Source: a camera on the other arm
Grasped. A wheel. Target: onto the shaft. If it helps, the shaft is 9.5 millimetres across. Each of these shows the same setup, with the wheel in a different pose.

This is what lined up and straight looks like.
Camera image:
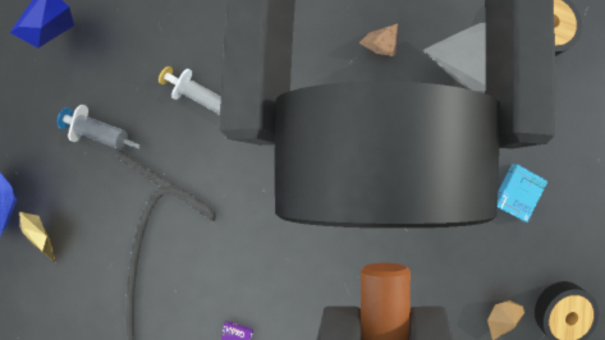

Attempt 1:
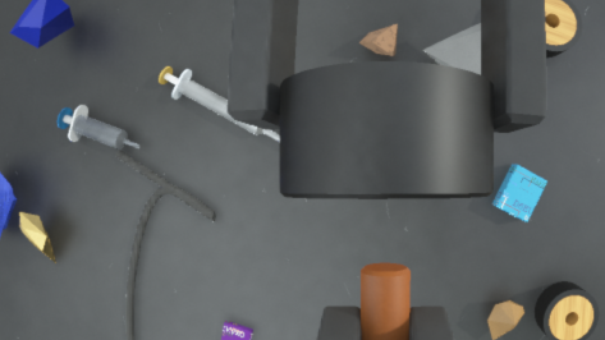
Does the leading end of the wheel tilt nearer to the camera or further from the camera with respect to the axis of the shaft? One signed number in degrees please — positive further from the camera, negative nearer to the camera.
-1
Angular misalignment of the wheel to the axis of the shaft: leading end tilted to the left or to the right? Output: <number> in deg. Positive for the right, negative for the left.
1
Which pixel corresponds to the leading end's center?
(386, 194)

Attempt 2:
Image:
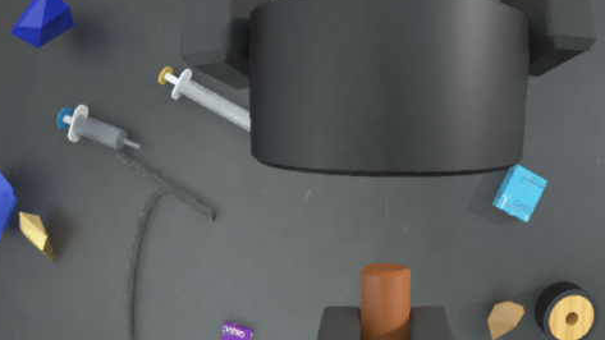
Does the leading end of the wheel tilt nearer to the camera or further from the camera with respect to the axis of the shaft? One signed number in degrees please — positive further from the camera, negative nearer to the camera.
10
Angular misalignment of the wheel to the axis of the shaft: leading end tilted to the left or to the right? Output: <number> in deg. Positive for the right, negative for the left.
0
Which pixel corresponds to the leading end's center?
(386, 152)

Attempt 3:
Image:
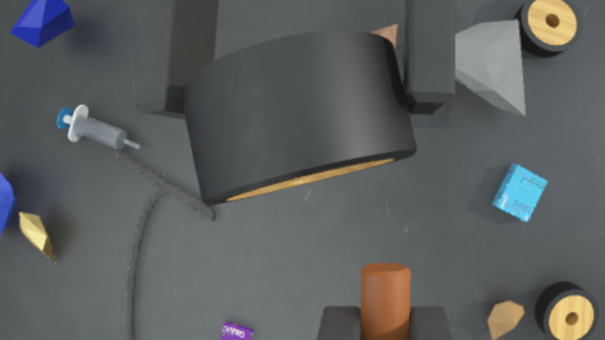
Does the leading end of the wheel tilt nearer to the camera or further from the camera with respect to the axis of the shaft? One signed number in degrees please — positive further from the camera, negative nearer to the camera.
-2
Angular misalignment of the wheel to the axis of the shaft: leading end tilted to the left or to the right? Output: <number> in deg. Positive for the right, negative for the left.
13
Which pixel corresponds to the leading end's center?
(310, 179)

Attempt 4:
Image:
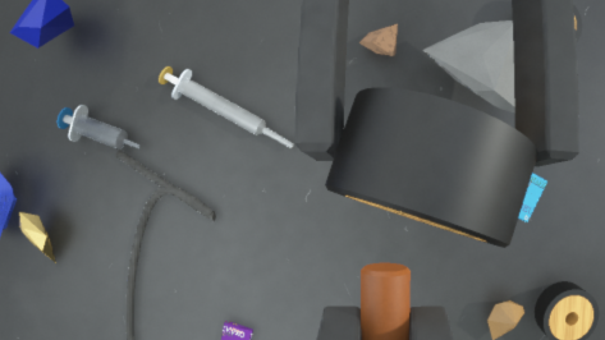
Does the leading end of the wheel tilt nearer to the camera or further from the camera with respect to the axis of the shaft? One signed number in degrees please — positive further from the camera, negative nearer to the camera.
-7
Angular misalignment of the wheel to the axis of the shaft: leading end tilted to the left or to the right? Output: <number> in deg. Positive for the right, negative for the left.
-17
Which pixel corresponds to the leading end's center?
(416, 218)

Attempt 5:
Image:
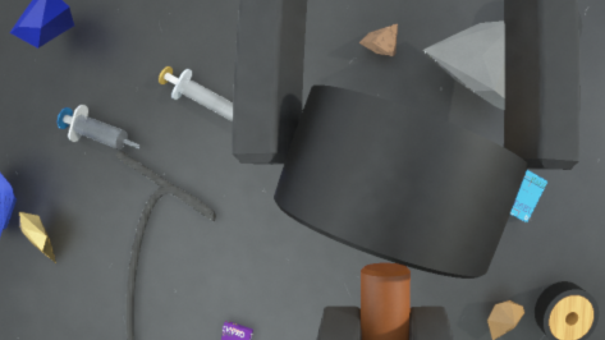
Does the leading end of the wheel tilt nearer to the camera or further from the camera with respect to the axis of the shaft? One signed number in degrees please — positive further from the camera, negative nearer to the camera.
1
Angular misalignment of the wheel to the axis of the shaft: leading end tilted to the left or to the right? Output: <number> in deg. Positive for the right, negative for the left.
-19
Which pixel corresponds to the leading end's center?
(380, 234)

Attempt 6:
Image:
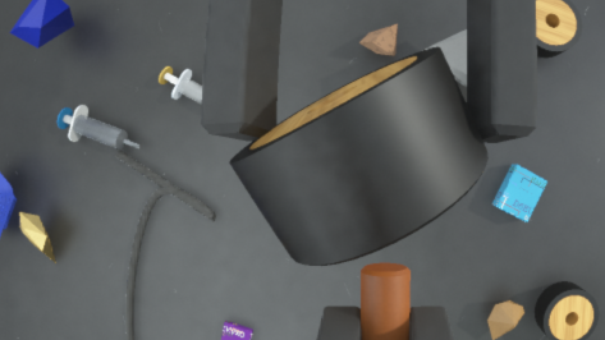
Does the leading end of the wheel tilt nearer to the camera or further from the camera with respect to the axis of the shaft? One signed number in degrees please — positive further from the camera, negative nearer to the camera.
18
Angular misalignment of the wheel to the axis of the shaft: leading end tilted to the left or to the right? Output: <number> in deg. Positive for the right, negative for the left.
28
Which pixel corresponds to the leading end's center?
(386, 198)

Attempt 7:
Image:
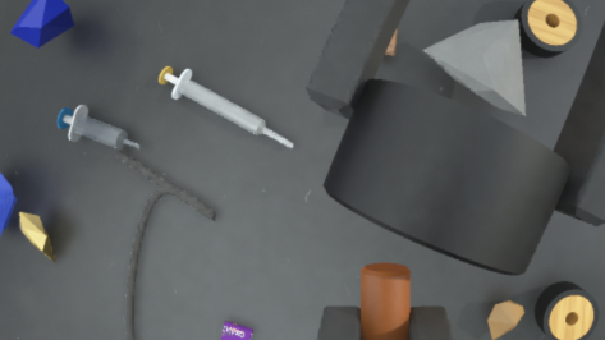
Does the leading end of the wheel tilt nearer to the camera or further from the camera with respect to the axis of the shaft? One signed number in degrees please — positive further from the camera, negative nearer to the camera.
1
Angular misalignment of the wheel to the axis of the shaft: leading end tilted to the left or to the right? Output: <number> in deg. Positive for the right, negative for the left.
-22
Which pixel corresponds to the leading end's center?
(424, 228)
